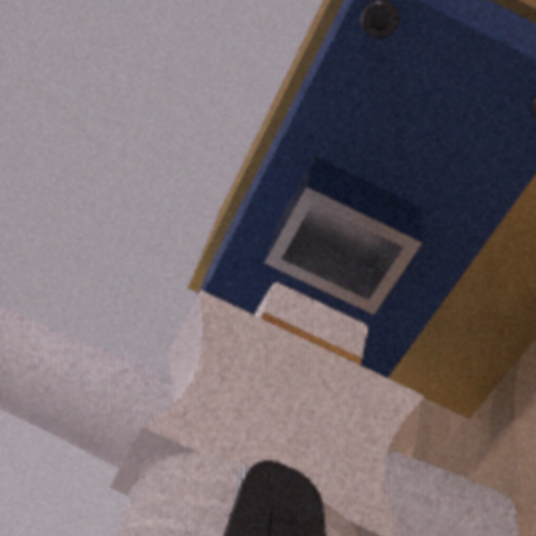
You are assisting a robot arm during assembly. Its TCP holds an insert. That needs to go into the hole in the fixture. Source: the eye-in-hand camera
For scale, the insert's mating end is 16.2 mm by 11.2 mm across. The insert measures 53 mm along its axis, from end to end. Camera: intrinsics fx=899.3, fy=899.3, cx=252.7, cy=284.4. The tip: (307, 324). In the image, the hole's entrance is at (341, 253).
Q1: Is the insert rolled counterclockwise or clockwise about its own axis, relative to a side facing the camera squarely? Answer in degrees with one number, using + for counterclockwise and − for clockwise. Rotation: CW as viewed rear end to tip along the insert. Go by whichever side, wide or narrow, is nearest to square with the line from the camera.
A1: -13.1
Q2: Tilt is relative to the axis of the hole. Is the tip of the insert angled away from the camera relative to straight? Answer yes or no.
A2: no
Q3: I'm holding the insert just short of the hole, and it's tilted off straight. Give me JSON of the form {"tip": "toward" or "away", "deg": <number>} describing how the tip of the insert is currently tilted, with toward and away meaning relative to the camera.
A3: {"tip": "toward", "deg": 8.9}
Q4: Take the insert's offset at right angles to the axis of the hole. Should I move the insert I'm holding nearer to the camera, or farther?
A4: I should move it farther.
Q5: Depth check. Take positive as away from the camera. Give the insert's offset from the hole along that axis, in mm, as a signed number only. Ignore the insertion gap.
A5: -1.8
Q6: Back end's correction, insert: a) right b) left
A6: a
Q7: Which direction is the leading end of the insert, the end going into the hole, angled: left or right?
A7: right
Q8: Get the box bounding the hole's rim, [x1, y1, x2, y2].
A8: [280, 203, 404, 300]
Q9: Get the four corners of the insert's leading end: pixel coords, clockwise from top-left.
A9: (276, 282), (365, 324), (335, 363), (251, 323)
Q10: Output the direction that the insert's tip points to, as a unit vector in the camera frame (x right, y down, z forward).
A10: [0.24, -0.65, 0.72]
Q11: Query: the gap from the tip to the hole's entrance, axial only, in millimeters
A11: 26.0 mm
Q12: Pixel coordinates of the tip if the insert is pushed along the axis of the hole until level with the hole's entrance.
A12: (323, 241)
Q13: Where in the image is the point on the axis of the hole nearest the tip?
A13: (327, 337)
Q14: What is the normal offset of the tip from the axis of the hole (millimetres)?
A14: 4.0 mm
